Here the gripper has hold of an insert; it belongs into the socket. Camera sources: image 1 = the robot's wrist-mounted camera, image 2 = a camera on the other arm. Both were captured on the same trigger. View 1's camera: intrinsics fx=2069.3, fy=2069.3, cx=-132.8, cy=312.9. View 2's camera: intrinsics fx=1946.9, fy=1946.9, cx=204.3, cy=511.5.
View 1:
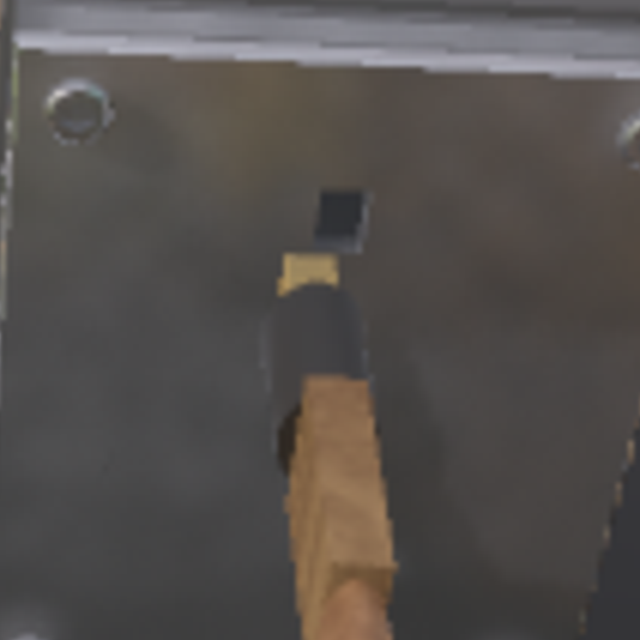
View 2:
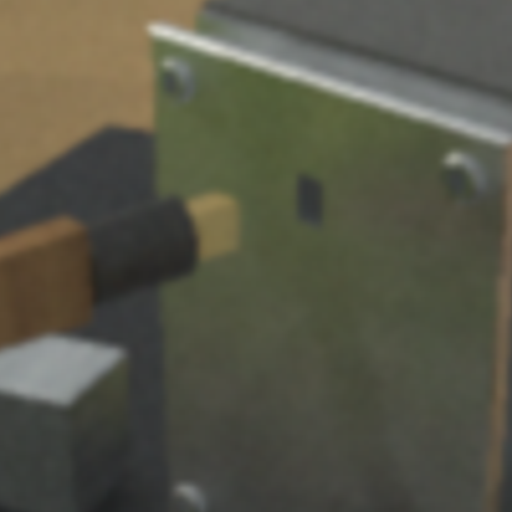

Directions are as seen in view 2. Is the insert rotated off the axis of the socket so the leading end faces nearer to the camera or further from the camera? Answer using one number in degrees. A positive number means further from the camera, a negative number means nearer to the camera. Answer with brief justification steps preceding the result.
If it were straight, the insert would be seen about 52° from end-on
It's seen about 53° from end-on
Its back end leans 53 - 52 = 1° further from the camera, so its leading end points nearer to the camera
Answer: -1
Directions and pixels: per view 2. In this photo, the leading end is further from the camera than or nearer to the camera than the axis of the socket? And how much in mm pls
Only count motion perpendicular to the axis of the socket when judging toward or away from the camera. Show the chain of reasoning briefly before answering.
View 2: leading end at (228, 219), socket at (310, 201)
View 1: leading end at (305, 285), socket at (341, 221)
Let g be the gap along the axis, d the offset away from view 2's camera, and s the offset downward in view 2
s ≈ -1.5 mm
In view 2 it looks 9.7 mm out along the axis: 0.76 g + 0.65 d = 9.7
In view 1 it looks -4.0 mm across the axis (right is positive): -0.99 d + 0.16 s = -4.0
Solving: g = 9.5 mm, d = 3.8 mm
Answer: 3.8 mm further
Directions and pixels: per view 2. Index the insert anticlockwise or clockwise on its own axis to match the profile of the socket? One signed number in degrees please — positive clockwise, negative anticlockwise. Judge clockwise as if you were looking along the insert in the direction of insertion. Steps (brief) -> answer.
Across its leading end, its midline runs from (227, 196) to (228, 242)
Matched to the socket, that would run from (228, 196) to (228, 242)
So it's rolled about 1° anticlockwise
Answer: 1
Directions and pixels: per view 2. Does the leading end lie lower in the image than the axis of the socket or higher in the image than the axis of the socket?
Higher
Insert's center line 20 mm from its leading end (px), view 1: (324, 427)
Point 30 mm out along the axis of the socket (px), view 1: (393, 430)
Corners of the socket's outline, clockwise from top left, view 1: (321, 188), (372, 191), (361, 253), (311, 250)
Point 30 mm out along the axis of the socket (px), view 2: (117, 275)
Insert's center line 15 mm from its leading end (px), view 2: (127, 253)
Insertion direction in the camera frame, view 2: [0.74, -0.36, 0.57]
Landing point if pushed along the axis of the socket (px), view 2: (286, 197)
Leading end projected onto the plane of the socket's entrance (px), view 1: (292, 224)
